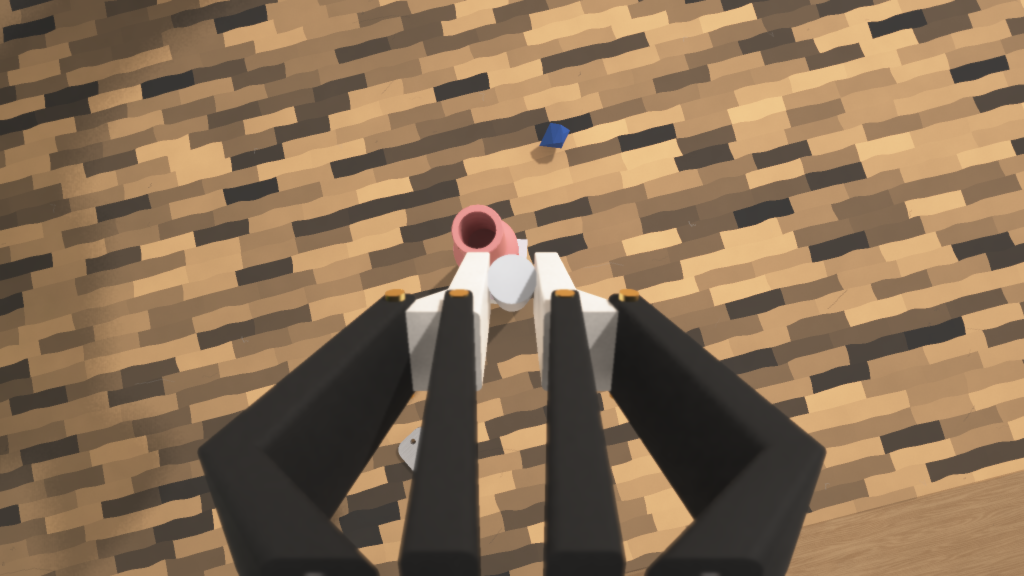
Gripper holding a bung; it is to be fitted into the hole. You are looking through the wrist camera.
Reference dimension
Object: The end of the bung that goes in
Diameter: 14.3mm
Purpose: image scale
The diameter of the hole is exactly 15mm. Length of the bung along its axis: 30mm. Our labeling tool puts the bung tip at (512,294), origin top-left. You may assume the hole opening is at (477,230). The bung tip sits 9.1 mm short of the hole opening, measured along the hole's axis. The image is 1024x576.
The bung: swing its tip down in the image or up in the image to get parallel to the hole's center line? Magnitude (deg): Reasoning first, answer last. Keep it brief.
Tip at (512,294)
20 mm back along its center line: (512,284)
If it were straight, that would be at (510,289)
The difference has a component of 4.9 px up in the image
At about 3.08 px/mm, that's 4.9 / 3.08 = 1.6 mm
Its upper end leans asin(1.6 / 20) = 5° that way, so its tip points down in the image
Final answer: Up, 5°

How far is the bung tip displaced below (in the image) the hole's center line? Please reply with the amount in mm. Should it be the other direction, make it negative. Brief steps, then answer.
Tip at (512,294), hole at (477,230)
Gap along the axis ≈ 9.1 mm
Pushed straight in, it lands at (512,296)
Its miss has a component of 66.9 px down in the image
Scale that way ≈ 2.53 px/mm
Offset = 66.9 / 2.53 = 26.4 mm
Final answer: 26.4

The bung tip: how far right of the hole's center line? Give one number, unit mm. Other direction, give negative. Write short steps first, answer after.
Tip at (512,294), hole at (477,230)
Gap along the axis ≈ 9.1 mm
Pushed straight in, it lands at (512,296)
Its miss has a component of 35.6 px right
Scale that way ≈ 2.55 px/mm
Offset = 35.6 / 2.55 = 14.0 mm
Final answer: 14.0

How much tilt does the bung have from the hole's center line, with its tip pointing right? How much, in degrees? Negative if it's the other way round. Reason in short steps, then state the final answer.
Tip at (512,294)
20 mm back along its center line: (512,284)
If it were straight, that would be at (510,289)
The difference has a component of 1.6 px right
At about 3.1 px/mm, that's 1.6 / 3.1 = 0.5 mm
Its upper end leans asin(0.5 / 20) = 1° that way, so its tip points left
Final answer: -1
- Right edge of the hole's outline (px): (496,229)
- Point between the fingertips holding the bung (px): (512,283)
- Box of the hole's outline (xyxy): [458, 211, 496, 248]
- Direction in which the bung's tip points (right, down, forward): [0.00, 0.18, 0.98]
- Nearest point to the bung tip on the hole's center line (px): (474,224)
